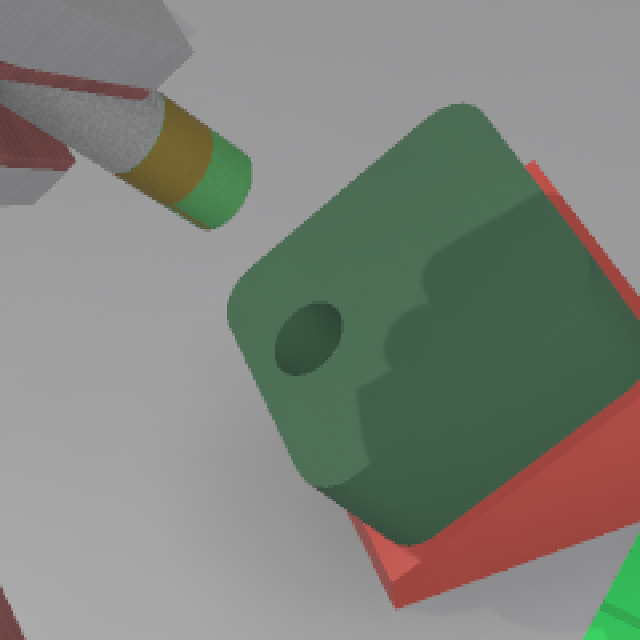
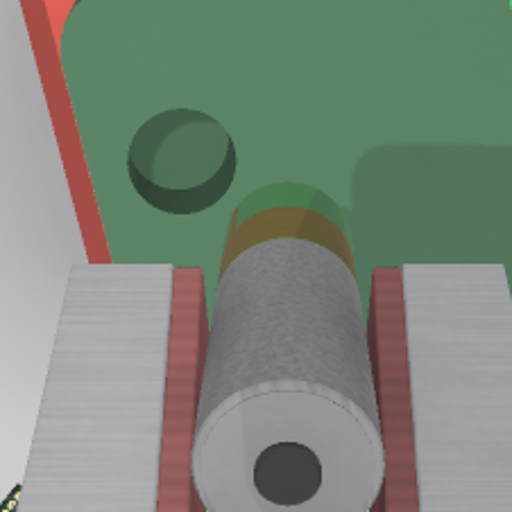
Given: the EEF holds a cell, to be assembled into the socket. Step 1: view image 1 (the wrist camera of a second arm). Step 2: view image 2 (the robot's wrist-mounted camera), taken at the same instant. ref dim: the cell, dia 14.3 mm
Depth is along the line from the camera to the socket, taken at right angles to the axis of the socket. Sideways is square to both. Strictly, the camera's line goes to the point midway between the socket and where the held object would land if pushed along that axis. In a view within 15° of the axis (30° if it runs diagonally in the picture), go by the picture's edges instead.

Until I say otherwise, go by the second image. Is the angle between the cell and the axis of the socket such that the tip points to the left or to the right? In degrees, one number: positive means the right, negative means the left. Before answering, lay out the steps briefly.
Tip at (287, 240)
50 mm back along its center line: (287, 469)
If it were straight, that would be at (375, 440)
The difference has a component of 87.0 px to the left
At about 13.51 px/mm, that's 87.0 / 13.51 = 6.4 mm
Its back end leans asin(6.4 / 50) = 7° that way, so its tip points to the right
Final answer: 7
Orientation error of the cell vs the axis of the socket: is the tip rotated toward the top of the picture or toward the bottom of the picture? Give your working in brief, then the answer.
Tip at (287, 240)
50 mm back along its center line: (287, 469)
If it were straight, that would be at (375, 440)
The difference has a component of 26.5 px toward the bottom of the picture
At about 12.19 px/mm, that's 26.5 / 12.19 = 2.2 mm
Its back end leans asin(2.2 / 50) = 3° that way, so its tip points toward the top of the picture
Final answer: Up
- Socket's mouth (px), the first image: (307, 338)
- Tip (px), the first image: (222, 191)
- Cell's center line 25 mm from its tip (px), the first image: (102, 110)
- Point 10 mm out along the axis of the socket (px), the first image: (277, 312)
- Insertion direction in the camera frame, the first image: [0.50, 0.35, 0.79]
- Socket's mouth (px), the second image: (182, 162)
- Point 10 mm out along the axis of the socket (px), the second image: (185, 178)
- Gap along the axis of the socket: 39.4 mm
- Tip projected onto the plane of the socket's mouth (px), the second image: (253, 162)
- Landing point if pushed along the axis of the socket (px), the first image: (352, 312)
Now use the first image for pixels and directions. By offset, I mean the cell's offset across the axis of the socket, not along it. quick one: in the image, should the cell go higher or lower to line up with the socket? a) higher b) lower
b
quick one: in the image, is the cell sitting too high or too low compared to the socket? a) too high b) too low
a
